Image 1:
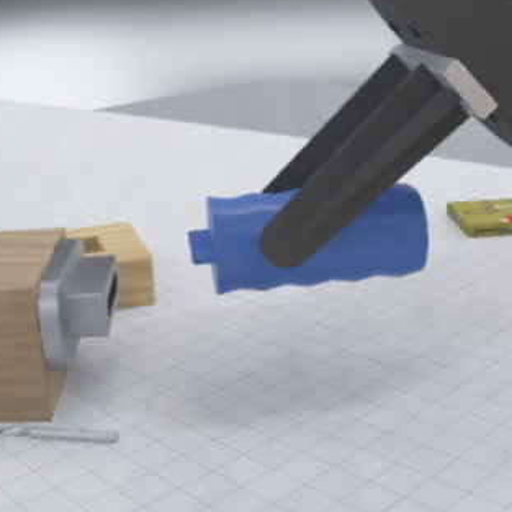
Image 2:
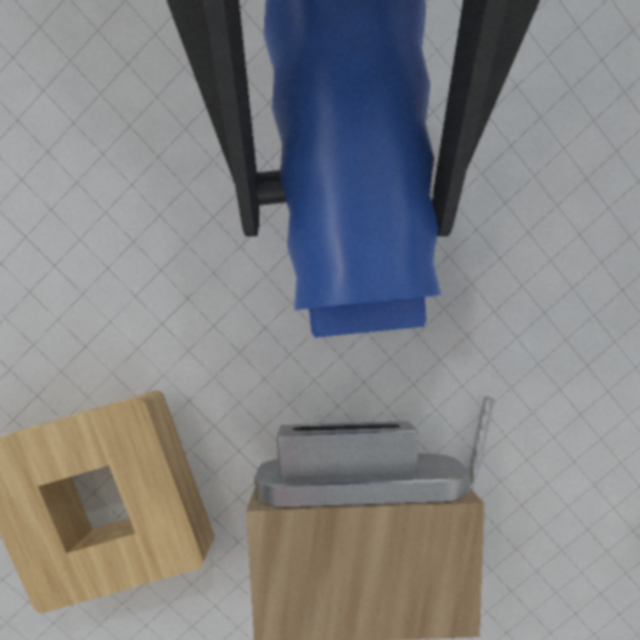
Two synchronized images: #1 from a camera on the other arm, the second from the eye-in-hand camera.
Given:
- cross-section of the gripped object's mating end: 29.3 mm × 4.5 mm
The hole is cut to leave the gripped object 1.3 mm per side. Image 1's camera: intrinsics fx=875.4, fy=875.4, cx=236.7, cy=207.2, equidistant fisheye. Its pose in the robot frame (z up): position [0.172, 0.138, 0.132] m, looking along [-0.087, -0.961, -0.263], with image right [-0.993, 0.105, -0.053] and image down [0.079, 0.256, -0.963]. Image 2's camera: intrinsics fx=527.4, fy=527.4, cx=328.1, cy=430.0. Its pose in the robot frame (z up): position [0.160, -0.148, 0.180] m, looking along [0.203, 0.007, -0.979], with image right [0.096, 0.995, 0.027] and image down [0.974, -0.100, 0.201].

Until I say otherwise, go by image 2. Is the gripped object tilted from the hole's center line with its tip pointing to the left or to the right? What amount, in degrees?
right, 4°

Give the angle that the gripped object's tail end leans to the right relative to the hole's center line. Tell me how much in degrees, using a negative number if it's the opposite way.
-4

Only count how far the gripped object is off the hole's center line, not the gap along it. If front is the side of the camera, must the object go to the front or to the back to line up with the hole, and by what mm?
To the back, 16 mm.

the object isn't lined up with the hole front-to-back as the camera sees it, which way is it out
forward, toward the camera

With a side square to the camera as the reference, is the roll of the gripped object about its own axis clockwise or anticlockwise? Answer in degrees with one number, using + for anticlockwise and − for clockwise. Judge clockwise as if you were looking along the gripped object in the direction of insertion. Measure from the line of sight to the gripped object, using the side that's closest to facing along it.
4

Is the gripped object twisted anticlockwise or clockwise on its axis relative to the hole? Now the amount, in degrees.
clockwise, 2°
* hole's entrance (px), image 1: x=112, y=293
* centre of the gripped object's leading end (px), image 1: x=190, y=247
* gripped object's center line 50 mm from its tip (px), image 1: x=340, y=233
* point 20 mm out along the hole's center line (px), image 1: x=171, y=290
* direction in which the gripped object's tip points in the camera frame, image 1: [-0.99, 0.09, -0.09]
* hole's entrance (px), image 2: x=346, y=427
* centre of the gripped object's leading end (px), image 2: x=369, y=332
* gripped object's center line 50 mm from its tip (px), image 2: x=351, y=114
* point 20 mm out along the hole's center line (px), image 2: x=344, y=358
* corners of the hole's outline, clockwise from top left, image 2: x=293, y=426, x=397, y=423, x=401, y=428, x=292, y=431
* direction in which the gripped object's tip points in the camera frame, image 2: [0.10, 0.97, 0.21]
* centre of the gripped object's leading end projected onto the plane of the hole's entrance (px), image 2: x=370, y=439
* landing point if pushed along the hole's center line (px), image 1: x=106, y=252

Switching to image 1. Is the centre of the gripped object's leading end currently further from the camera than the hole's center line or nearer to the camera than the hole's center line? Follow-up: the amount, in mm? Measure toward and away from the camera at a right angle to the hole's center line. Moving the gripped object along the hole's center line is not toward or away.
nearer, 10 mm

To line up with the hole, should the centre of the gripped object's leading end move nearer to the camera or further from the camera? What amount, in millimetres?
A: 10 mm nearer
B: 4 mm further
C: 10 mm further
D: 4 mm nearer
C
